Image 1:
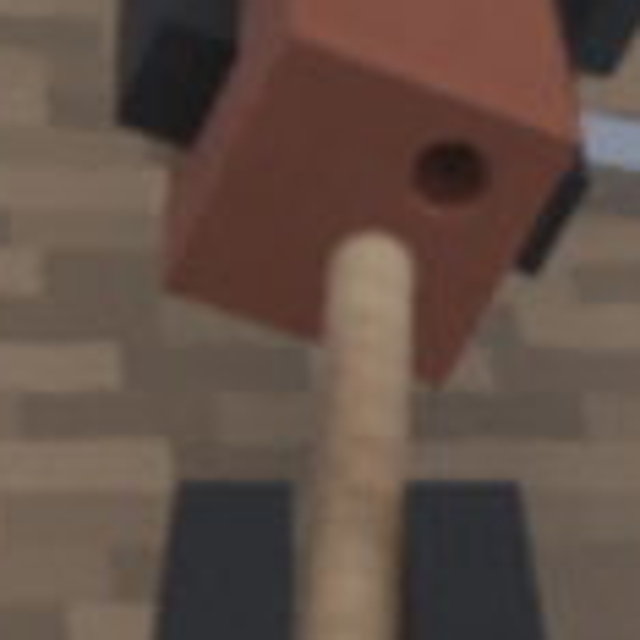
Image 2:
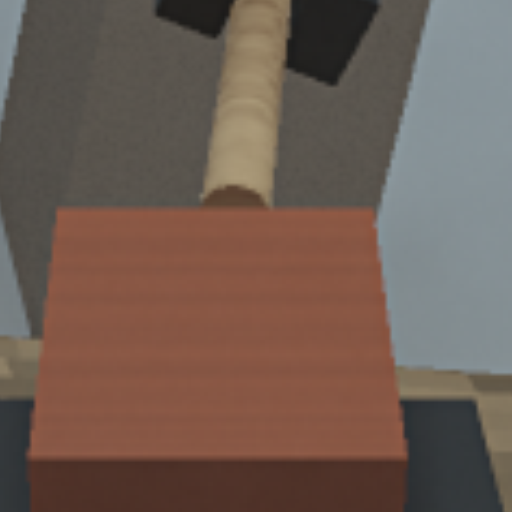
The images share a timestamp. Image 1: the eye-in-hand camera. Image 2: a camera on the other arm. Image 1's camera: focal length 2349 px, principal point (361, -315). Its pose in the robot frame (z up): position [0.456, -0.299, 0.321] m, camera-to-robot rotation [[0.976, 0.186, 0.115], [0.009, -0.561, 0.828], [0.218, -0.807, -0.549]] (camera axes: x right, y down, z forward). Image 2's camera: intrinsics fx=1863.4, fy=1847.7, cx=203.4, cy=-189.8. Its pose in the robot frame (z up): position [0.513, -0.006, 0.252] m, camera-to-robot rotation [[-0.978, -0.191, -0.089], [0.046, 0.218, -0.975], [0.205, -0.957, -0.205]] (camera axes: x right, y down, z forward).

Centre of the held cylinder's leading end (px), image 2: (234, 212)
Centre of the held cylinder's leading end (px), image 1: (371, 270)
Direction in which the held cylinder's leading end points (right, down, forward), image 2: [-0.10, 0.45, -0.89]
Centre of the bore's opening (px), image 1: (449, 178)

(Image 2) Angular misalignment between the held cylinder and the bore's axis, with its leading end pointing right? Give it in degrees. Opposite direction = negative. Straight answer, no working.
-5.5

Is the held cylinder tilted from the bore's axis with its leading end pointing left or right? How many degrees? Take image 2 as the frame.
5.5° left

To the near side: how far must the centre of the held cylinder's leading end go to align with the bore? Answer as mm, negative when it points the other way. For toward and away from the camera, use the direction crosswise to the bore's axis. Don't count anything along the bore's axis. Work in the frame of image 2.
2.9

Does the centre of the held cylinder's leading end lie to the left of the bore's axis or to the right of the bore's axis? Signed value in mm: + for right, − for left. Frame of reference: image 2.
6.7

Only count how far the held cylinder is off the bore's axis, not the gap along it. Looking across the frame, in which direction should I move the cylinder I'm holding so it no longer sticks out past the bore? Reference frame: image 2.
To the left.
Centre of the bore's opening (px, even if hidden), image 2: (161, 277)
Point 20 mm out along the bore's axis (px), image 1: (468, 325)
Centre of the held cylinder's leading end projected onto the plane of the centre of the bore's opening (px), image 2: (237, 302)

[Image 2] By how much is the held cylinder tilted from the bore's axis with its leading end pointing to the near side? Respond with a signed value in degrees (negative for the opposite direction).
-1.7
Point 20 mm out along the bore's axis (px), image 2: (165, 144)
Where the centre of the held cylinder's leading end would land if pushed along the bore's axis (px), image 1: (364, 178)
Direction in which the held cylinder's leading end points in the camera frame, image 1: [0.04, -0.31, 0.95]

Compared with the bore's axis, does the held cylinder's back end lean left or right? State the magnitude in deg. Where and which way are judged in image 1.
3.9° left

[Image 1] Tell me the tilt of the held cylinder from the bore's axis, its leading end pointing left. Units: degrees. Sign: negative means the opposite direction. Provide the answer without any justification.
-3.9
